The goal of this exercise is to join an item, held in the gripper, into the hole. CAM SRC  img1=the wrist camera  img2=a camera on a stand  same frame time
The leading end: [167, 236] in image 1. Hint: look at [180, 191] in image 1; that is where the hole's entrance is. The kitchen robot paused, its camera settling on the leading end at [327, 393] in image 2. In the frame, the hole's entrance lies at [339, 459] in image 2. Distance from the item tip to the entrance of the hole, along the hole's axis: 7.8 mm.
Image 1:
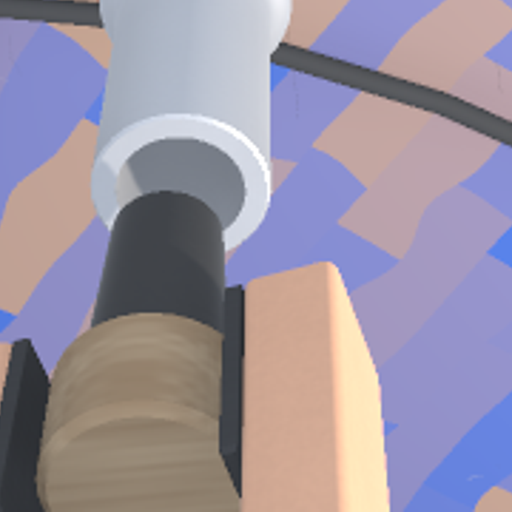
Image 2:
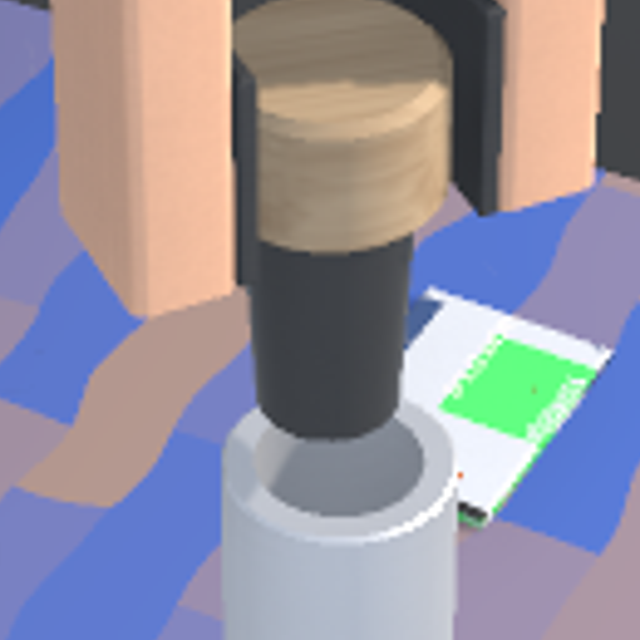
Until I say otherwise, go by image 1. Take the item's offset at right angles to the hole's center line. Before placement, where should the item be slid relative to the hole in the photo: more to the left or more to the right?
It should be slid more to the right.

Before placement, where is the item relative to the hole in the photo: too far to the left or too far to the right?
It's too far to the left.

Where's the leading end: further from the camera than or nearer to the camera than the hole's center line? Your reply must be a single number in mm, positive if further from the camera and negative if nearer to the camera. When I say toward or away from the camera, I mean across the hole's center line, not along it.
0

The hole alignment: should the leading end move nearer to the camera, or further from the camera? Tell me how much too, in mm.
0 mm
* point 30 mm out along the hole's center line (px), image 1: [165, 381]
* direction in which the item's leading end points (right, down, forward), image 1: [-0.01, -0.42, 0.91]
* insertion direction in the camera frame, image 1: [-0.01, -0.42, 0.91]
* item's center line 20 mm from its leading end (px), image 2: [328, 210]
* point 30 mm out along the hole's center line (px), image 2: [340, 186]
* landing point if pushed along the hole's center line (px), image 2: [327, 462]
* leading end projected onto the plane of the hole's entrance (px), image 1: [171, 192]
